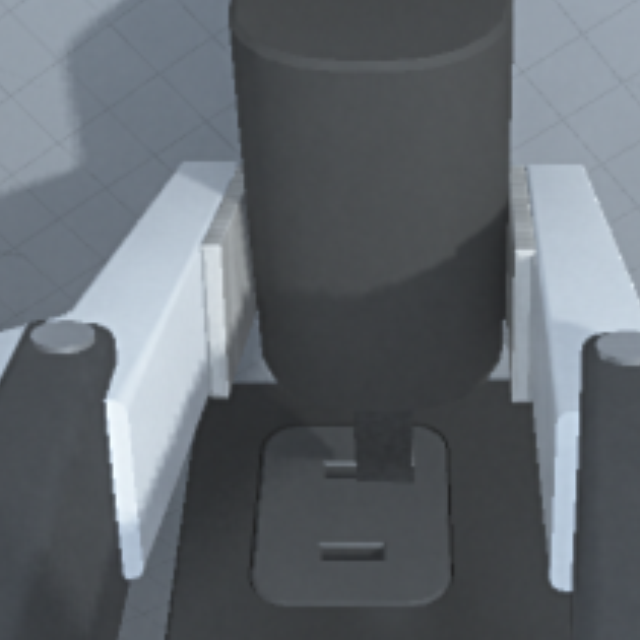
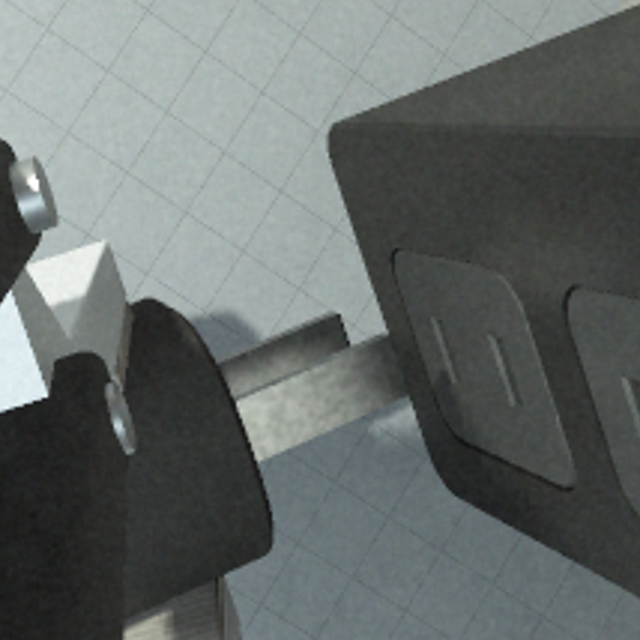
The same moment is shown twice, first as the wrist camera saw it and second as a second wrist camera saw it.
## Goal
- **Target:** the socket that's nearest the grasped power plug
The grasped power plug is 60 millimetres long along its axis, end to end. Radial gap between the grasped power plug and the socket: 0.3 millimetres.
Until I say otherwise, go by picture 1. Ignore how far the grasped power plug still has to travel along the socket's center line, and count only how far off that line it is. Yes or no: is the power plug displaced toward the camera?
No

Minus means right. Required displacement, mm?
4.6 mm

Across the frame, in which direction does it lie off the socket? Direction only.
right

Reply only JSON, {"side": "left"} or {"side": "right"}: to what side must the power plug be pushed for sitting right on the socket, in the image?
{"side": "left"}
